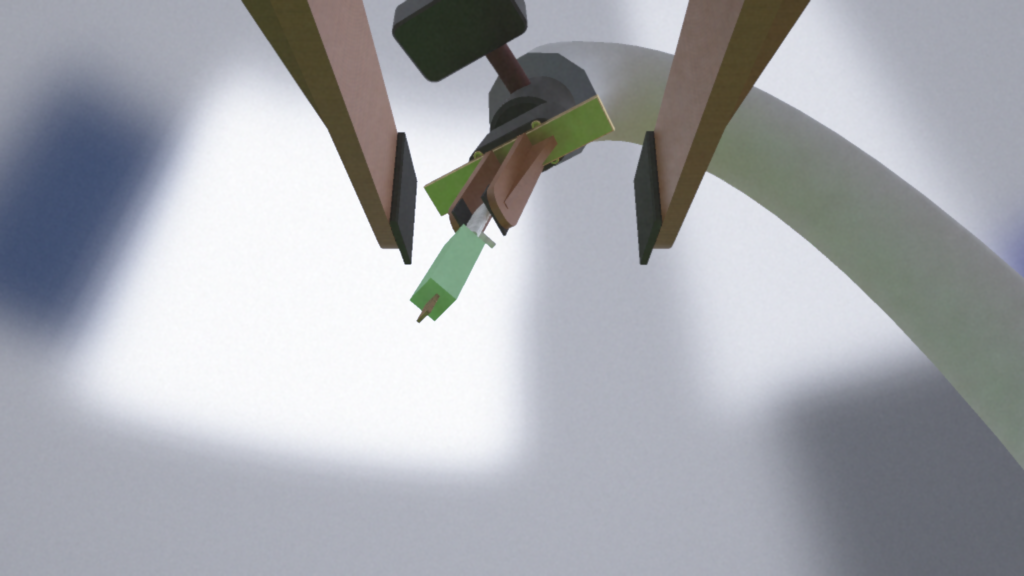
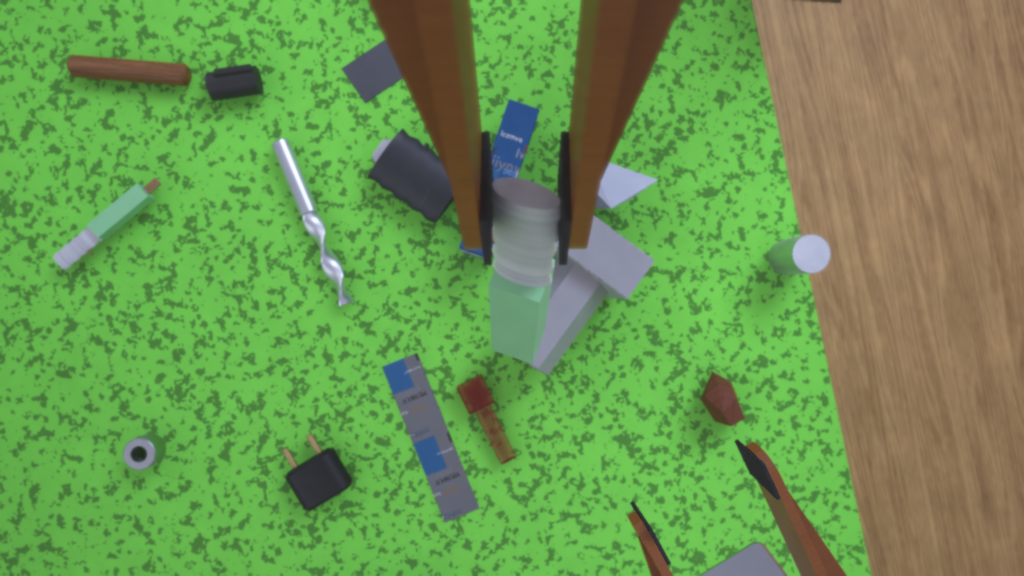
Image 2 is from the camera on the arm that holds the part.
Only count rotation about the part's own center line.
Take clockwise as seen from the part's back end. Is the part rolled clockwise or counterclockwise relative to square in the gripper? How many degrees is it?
19° clockwise
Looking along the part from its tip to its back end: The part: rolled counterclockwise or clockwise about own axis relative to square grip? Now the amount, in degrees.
19° counterclockwise
